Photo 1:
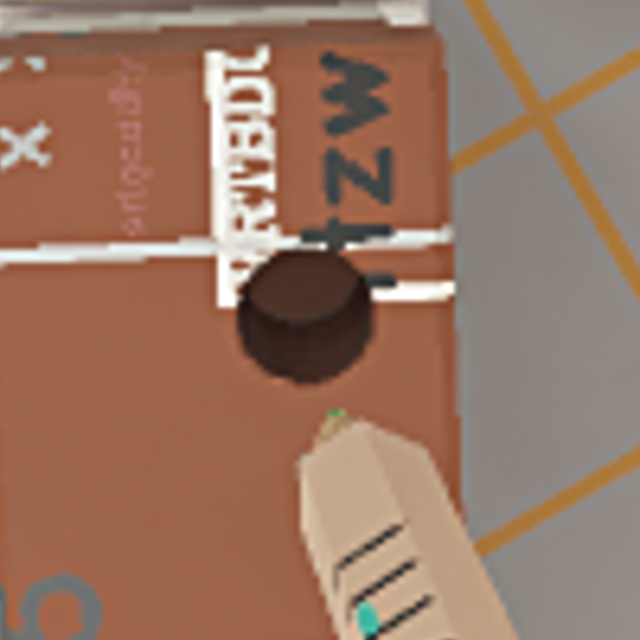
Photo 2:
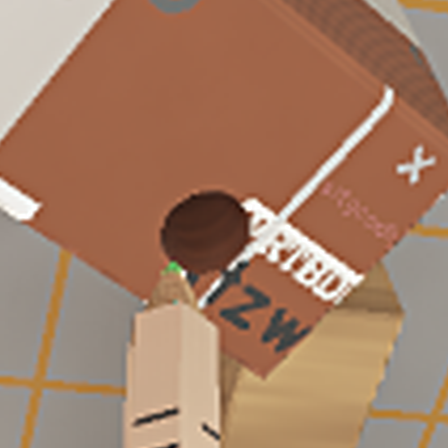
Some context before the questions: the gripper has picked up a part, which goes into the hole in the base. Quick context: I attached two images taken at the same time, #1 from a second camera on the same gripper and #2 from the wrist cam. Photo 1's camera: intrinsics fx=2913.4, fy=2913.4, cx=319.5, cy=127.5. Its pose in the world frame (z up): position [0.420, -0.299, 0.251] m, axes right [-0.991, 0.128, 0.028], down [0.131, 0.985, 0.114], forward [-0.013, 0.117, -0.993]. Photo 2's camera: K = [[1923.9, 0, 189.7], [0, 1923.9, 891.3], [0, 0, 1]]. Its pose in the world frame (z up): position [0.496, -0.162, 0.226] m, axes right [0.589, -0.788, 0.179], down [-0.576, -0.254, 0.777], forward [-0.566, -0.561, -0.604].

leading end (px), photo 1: (333, 417)
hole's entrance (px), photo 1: (306, 316)
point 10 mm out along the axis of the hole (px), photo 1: (309, 342)
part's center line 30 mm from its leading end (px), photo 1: (407, 595)
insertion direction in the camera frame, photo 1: [-0.03, -0.11, 0.99]
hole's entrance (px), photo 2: (206, 235)
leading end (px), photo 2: (173, 265)
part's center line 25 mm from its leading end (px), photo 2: (171, 415)
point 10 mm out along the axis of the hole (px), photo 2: (224, 290)
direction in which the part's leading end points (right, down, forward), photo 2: [0.00, -0.78, 0.63]
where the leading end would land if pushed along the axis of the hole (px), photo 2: (159, 218)
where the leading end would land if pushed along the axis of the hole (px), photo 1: (330, 392)
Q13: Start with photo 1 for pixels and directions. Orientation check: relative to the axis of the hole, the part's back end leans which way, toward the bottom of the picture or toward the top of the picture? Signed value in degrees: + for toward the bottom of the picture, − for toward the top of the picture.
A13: 8
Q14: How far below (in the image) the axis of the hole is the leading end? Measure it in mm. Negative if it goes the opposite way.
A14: 5.5
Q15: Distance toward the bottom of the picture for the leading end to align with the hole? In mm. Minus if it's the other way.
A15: -5.5
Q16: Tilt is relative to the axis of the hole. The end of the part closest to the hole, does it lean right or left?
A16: It leans left.
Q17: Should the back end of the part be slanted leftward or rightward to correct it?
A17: It should be slanted leftward.
